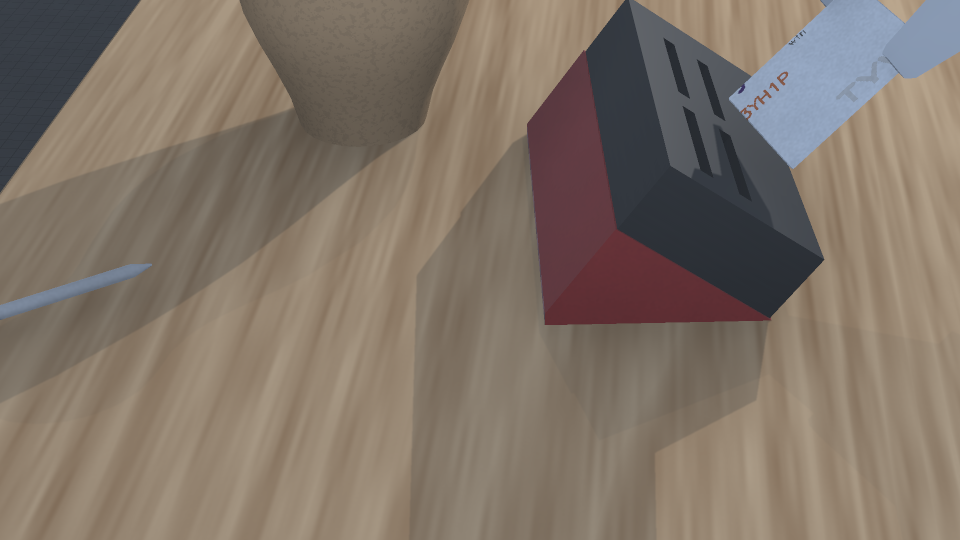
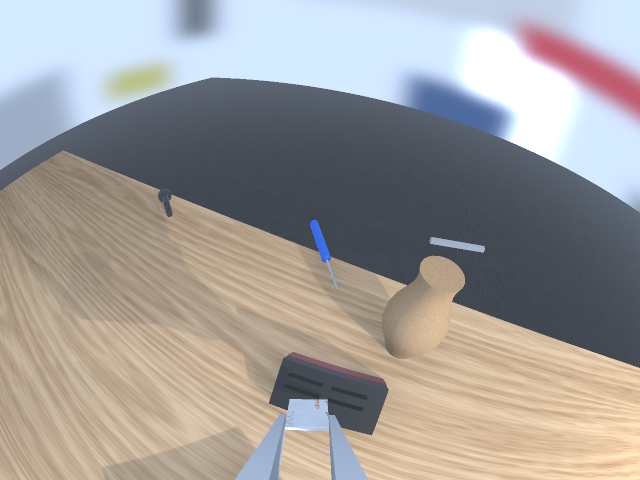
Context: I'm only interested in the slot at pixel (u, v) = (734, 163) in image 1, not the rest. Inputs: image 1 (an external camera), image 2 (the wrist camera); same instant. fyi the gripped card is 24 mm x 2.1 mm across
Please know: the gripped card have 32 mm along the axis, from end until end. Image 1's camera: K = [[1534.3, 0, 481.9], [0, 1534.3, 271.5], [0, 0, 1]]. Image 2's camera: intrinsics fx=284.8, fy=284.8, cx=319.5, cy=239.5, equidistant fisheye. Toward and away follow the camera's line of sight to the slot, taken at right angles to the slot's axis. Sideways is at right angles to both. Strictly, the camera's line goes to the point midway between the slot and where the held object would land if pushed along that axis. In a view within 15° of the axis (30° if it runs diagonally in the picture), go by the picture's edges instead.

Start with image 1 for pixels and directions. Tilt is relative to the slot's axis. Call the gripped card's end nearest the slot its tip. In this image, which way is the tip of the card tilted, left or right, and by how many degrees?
Left, 7 degrees
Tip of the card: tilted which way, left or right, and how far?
7° to the left
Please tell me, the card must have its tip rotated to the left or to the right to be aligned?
To the right.
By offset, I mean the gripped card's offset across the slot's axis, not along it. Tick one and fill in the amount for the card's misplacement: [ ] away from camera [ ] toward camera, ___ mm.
Away from camera, 7.4 mm
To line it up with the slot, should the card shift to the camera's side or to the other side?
the camera's side
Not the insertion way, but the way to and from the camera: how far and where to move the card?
7.4 mm closer to the camera
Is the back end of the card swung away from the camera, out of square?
Yes
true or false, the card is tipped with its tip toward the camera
true
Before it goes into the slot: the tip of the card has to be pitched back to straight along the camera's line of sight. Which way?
Away from the lens
